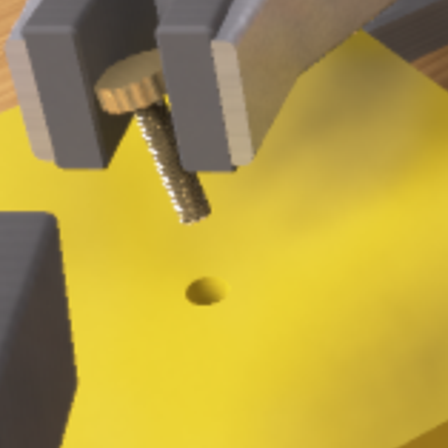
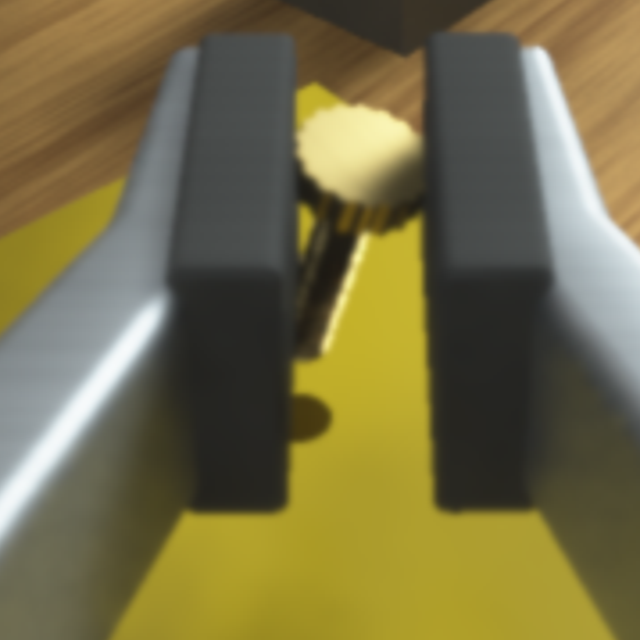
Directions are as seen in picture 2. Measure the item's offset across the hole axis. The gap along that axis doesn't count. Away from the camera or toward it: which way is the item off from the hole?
toward
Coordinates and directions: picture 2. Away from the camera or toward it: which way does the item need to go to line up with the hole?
away
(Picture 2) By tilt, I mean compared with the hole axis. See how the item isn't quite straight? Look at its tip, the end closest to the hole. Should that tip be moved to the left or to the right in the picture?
Right
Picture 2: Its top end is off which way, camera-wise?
Toward the camera.
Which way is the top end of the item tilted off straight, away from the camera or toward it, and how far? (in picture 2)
Toward the camera, 7.4 degrees
